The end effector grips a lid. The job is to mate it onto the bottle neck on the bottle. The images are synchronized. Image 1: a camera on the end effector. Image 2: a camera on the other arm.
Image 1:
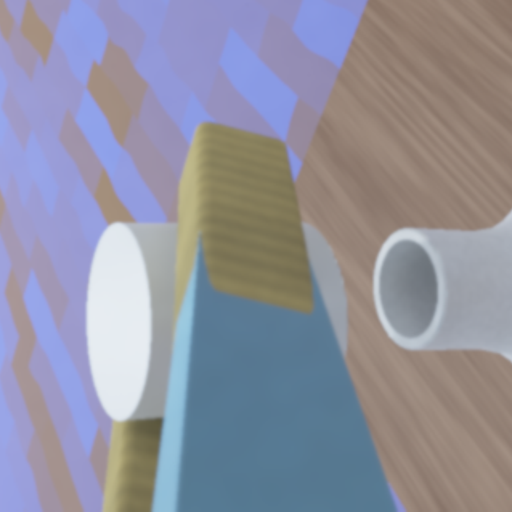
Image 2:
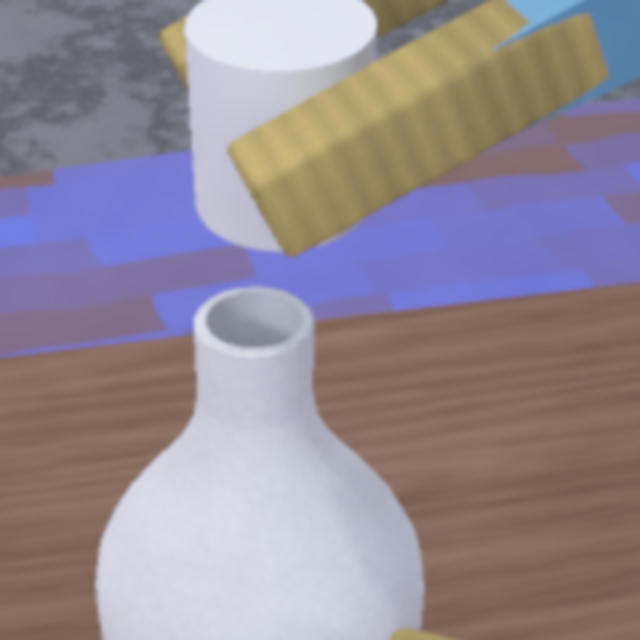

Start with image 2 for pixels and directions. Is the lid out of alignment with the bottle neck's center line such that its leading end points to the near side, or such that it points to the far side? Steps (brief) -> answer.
If it were straight, the lid would be seen about 60° from end-on
It's seen about 54° from end-on
Its back end leans 60 - 54 = 6° to the near side, so its leading end points to the far side
Answer: Far side
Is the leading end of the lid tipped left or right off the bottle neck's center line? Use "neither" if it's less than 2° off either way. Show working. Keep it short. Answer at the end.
Leading end at (283, 200)
10 mm back along its center line: (281, 109)
If it were straight, that would be at (284, 104)
The difference has a component of 2.4 px left
At about 11.16 px/mm, that's 2.4 / 11.16 = 0.2 mm
Its back end leans asin(0.2 / 10) = 1° that way, so its leading end points right
Answer: neither
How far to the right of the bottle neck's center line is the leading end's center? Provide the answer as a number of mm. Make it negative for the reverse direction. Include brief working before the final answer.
Leading end at (283, 200), bottle neck at (253, 319)
Gap along the axis ≈ 13.6 mm
Pushed straight on, it lands at (283, 319)
Its miss has a component of 29.5 px right
Scale that way ≈ 10.11 px/mm
Offset = 29.5 / 10.11 = 2.9 mm
Answer: 2.9
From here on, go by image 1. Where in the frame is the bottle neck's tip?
(407, 288)
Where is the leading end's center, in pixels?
(304, 311)
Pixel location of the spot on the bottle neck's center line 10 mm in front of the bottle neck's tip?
(325, 286)
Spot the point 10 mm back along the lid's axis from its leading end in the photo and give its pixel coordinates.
(207, 315)
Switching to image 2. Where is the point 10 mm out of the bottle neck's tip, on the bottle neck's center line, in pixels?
(252, 233)
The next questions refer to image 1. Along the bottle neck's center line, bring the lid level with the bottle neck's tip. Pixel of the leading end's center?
(419, 312)
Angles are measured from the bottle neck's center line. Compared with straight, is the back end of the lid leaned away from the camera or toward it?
Away from the camera
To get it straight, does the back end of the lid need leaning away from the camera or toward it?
Toward the camera
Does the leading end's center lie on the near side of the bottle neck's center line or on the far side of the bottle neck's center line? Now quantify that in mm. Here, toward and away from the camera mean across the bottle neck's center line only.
1.8 mm to the near side
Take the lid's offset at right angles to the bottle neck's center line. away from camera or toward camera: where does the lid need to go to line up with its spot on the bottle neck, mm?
away from camera, 1.8 mm
